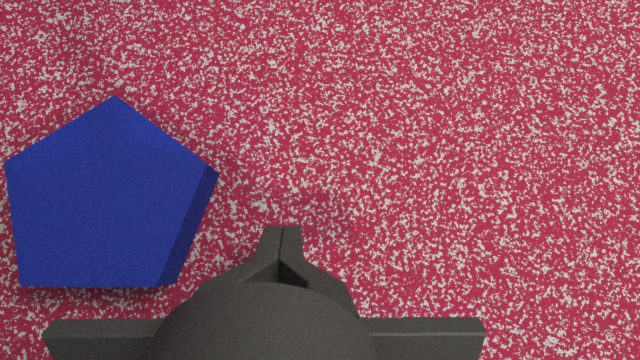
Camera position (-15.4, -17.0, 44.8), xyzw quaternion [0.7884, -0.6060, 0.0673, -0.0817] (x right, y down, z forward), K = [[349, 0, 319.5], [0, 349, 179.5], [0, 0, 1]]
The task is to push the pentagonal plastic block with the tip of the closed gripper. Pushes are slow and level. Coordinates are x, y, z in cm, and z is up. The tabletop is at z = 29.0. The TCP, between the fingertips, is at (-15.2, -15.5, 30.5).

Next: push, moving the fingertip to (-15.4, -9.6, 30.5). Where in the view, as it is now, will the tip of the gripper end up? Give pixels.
(142, 206)

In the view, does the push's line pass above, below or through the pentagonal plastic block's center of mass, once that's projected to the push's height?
Through it

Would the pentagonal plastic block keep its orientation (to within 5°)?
Yes.
